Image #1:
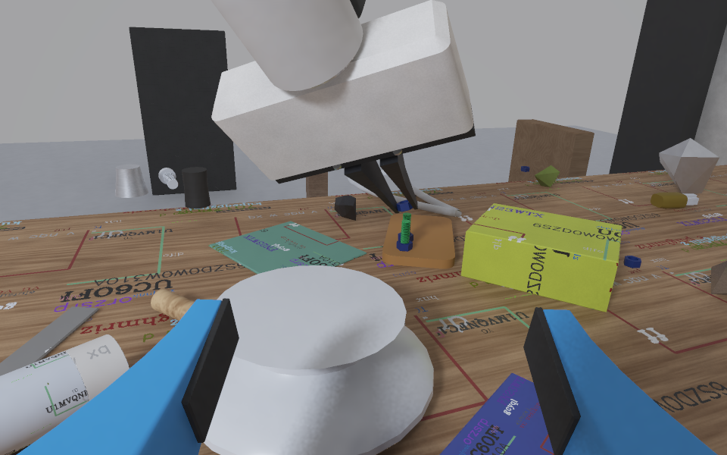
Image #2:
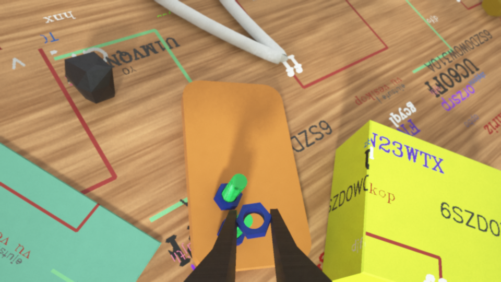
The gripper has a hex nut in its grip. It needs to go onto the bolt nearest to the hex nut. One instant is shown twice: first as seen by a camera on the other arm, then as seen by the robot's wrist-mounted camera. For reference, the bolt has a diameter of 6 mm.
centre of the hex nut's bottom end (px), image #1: [406, 209]
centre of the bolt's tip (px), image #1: [406, 220]
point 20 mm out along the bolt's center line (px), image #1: [407, 192]
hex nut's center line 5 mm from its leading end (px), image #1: [404, 202]
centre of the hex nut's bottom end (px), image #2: [253, 223]
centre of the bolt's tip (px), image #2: [245, 219]
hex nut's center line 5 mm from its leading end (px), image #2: [253, 218]
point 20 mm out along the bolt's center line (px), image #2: [263, 201]
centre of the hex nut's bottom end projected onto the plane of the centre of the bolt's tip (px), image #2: [245, 230]
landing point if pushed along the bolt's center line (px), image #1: [405, 222]

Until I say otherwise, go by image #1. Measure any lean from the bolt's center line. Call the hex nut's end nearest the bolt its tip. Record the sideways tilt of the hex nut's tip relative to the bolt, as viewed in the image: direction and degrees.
Right, 18°

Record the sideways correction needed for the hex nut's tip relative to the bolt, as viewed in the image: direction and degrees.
Left, 18°

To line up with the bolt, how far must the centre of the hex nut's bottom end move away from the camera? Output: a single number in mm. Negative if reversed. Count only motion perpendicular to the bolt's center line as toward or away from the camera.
3.7

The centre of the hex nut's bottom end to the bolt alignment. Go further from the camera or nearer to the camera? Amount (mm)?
further, 3.7 mm

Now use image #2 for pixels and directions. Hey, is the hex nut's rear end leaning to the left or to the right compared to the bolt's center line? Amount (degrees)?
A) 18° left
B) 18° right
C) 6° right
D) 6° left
A

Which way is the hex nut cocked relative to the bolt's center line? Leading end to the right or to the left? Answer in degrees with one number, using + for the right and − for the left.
18
